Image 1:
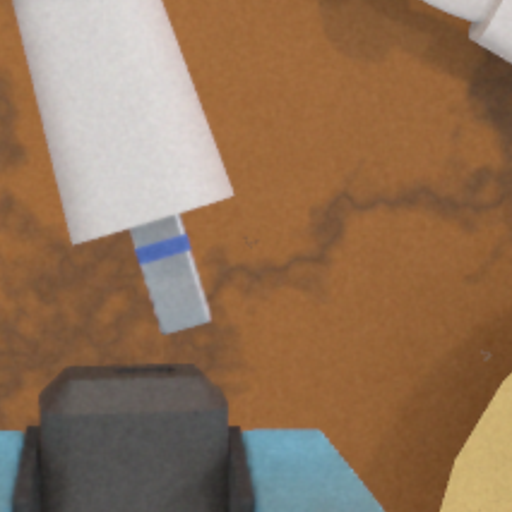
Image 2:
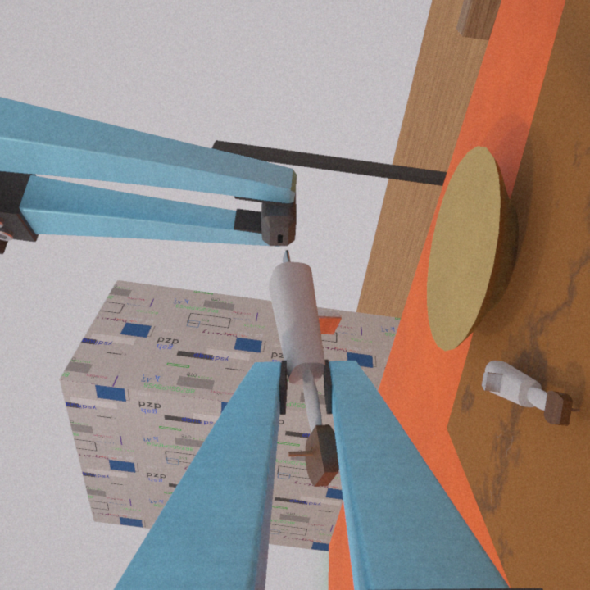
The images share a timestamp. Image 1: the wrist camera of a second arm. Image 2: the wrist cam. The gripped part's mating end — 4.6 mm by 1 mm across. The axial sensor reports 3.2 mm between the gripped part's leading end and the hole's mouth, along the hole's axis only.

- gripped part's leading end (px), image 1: (187, 327)
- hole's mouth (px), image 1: (144, 370)
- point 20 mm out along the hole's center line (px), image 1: (142, 129)
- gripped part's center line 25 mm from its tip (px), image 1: (99, 43)
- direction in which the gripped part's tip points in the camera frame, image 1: [0.29, 0.96, 0.00]
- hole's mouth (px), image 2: (280, 239)
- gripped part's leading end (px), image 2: (285, 254)
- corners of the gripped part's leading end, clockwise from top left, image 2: (285, 249), (289, 249), (285, 260), (282, 260)
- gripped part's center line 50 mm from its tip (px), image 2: (313, 408)
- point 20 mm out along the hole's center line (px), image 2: (280, 302)
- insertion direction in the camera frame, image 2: [-0.01, -0.92, 0.40]
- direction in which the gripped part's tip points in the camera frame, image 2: [-0.14, -0.76, 0.63]
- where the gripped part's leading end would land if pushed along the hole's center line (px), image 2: (285, 245)
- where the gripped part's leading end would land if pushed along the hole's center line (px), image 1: (187, 364)

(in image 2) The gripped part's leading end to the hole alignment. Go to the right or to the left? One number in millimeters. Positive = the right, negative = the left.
-2

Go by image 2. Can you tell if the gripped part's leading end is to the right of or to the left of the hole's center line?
right

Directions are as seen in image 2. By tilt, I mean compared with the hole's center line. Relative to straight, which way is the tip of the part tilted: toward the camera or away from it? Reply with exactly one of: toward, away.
away

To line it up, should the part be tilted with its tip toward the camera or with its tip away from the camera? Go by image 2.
Tilt it 16° with its tip toward the camera.

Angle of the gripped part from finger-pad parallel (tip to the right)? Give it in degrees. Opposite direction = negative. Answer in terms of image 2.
-8

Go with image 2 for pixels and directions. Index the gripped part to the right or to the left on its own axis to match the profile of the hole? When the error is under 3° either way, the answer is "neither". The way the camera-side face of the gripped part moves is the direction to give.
left

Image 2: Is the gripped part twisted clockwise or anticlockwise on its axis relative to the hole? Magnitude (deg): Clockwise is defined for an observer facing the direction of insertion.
clockwise, 14°

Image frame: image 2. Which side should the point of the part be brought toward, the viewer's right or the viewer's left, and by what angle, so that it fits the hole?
The viewer's right, 7°

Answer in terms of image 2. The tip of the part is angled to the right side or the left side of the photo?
It is angled to the left side.

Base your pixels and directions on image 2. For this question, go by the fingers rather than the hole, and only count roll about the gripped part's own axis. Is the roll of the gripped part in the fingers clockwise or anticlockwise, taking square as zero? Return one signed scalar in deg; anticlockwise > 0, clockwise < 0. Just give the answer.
-16

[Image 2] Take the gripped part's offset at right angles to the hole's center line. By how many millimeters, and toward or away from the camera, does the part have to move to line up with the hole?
4 mm toward the camera.

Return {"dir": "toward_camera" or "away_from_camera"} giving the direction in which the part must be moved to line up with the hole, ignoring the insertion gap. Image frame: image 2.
{"dir": "toward_camera"}
